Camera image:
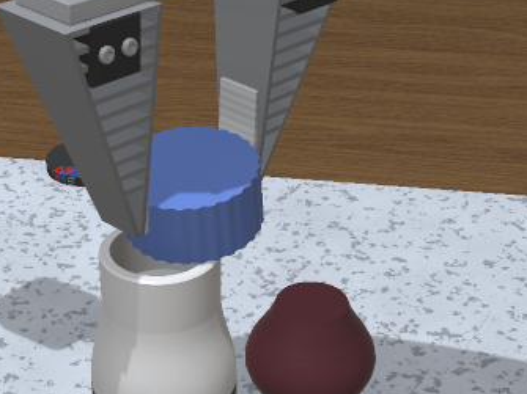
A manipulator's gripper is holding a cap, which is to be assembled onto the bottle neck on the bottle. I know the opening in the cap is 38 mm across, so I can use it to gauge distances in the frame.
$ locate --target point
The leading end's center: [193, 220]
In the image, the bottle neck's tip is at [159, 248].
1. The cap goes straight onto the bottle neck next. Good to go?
No. Tilt the cap's back end 4° to the right and 6° away from the viewer, pivoting on its leading end. Shift the cap 1.1 cm to the left and 1.1 cm toward the viewer. Then push it straight on.
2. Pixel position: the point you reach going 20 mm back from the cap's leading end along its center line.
[188, 167]
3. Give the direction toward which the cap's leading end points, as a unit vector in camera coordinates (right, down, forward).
[0.07, 0.78, 0.62]
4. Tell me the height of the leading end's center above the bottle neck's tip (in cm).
0.3 cm
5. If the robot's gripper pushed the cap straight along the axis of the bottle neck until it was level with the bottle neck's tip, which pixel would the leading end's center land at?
[193, 227]
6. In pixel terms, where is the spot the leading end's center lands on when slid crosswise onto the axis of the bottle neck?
[159, 240]
